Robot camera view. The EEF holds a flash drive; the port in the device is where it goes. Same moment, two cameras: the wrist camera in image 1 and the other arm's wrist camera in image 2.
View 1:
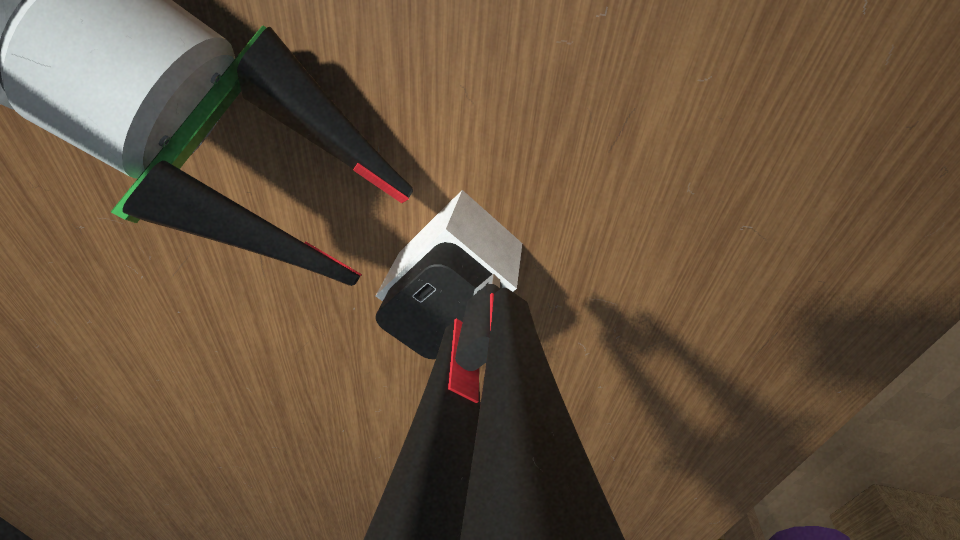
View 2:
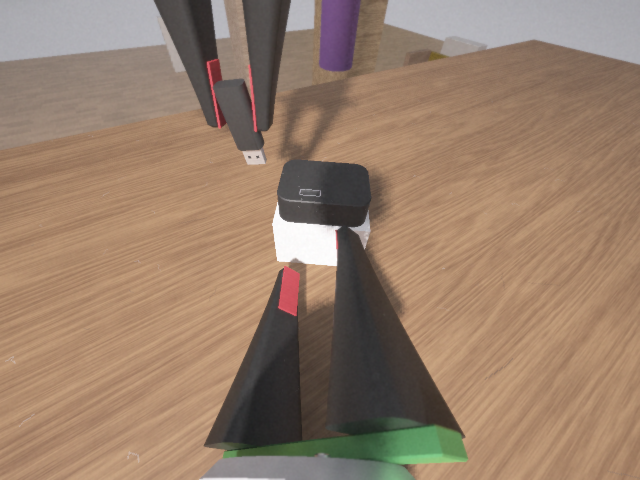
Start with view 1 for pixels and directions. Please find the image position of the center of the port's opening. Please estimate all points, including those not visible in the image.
(424, 292)

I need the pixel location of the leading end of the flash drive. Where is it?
(487, 284)

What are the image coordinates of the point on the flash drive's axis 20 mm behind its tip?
(483, 309)

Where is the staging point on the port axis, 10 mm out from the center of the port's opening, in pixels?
(418, 306)

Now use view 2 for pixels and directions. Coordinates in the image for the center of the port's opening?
(310, 192)

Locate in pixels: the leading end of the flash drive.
(257, 162)

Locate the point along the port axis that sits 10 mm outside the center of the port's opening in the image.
(310, 180)

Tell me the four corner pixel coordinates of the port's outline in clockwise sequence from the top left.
(300, 189), (320, 190), (319, 196), (299, 194)

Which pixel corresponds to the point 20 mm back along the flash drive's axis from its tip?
(246, 134)

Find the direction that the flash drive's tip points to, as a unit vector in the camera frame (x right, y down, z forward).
[0.13, 0.61, 0.78]

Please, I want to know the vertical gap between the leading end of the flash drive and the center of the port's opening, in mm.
11

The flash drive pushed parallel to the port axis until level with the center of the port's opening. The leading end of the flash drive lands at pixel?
(259, 176)

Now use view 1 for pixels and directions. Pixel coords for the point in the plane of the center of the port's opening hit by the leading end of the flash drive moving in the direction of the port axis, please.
(490, 269)

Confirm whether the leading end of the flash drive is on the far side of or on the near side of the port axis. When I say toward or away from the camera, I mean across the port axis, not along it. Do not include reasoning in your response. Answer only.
Near side

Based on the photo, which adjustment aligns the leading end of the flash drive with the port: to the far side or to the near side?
Far side

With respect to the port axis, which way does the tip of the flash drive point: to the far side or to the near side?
Far side

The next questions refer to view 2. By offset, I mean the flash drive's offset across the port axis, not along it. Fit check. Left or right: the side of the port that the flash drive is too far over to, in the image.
Left

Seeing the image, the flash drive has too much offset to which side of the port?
The left
